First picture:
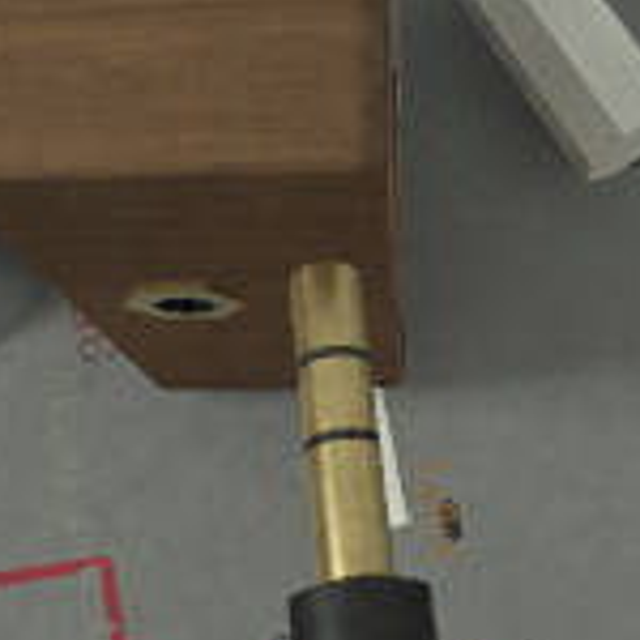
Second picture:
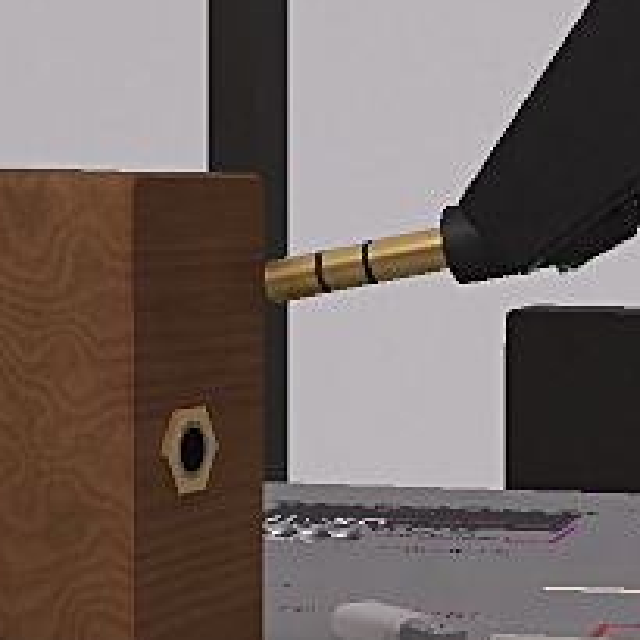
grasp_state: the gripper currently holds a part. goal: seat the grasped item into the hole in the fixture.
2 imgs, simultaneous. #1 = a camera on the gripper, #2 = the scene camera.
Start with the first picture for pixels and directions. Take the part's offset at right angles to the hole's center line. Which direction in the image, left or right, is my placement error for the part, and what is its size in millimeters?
Right, 13.7 mm

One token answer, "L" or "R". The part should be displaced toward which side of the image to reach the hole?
L

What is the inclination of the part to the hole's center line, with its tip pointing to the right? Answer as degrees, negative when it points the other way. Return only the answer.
-4

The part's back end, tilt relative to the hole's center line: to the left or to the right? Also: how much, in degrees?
right, 4 deg

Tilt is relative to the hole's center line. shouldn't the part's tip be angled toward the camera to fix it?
yes

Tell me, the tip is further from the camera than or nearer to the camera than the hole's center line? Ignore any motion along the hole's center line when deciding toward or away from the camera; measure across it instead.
nearer
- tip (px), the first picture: (323, 269)
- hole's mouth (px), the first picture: (184, 305)
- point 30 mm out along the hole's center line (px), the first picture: (179, 583)
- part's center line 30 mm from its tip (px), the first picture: (359, 595)
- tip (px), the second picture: (268, 283)
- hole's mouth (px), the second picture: (192, 450)
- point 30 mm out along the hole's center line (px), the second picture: (380, 460)
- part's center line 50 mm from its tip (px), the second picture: (584, 219)
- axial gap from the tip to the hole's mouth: 0.27 cm
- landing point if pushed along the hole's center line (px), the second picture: (252, 282)
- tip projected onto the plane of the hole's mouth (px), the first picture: (323, 240)

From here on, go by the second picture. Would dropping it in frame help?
Yes

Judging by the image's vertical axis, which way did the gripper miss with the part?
Up

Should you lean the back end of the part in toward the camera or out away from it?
toward

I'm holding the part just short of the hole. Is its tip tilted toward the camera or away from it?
Toward the camera.
